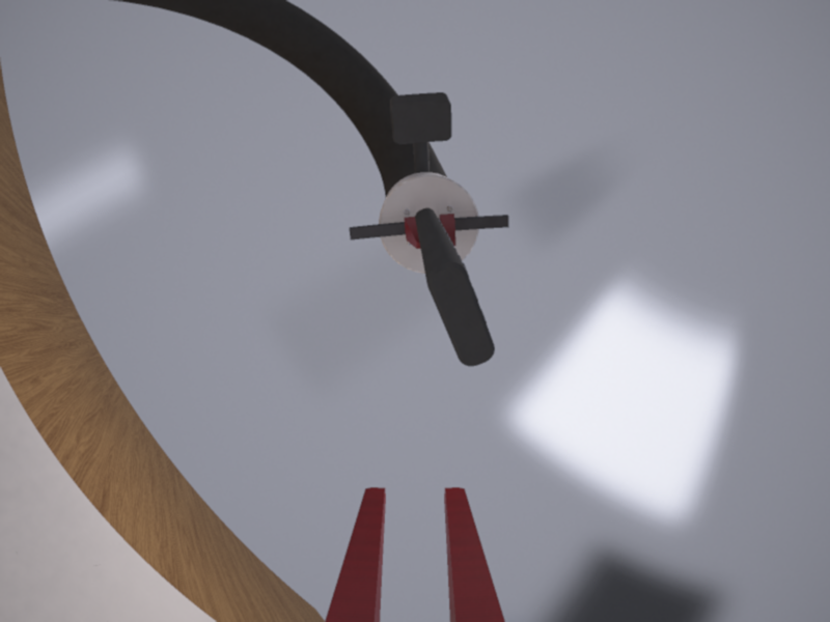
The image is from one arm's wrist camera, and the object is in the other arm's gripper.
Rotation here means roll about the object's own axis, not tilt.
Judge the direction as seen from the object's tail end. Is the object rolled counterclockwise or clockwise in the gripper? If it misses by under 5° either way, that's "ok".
Clockwise

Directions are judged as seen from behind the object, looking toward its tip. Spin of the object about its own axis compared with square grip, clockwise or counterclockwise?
Clockwise

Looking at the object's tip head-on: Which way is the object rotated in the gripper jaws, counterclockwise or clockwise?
Counterclockwise

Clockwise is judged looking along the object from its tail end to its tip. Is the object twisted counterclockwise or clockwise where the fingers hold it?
Clockwise
